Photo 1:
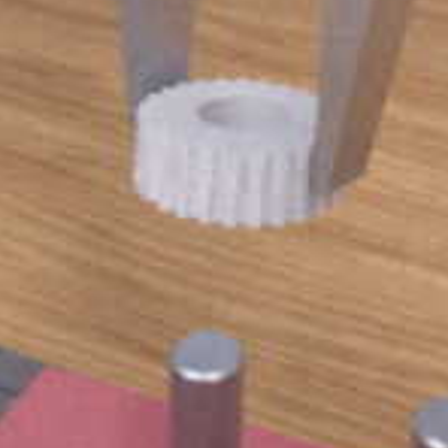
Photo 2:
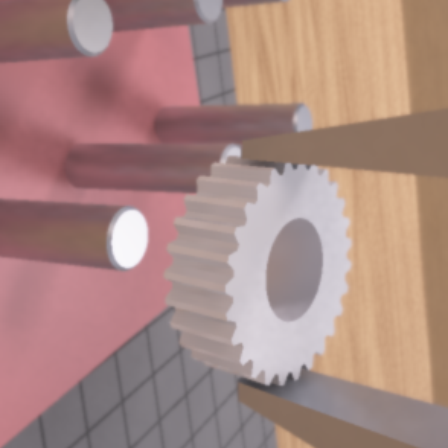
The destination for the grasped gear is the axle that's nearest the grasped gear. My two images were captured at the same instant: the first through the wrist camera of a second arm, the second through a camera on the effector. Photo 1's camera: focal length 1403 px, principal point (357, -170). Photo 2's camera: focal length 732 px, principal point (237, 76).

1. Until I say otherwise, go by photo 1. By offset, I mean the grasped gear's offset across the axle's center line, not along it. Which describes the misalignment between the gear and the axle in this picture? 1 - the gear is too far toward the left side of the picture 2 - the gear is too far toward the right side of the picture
2
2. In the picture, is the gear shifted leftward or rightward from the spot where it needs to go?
It's shifted rightward.
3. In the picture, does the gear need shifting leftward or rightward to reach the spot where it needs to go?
It needs shifting leftward.
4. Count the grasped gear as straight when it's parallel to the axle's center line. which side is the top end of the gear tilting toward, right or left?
right
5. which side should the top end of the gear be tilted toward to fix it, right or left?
left
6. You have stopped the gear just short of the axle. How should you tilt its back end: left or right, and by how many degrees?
Left, 3°
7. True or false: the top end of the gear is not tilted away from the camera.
False
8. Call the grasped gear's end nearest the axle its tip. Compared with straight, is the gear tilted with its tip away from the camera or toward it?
It's tilted with its tip toward the camera.
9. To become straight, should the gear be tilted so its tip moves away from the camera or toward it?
It should be tilted so its tip moves away from the camera.
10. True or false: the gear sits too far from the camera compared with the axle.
True
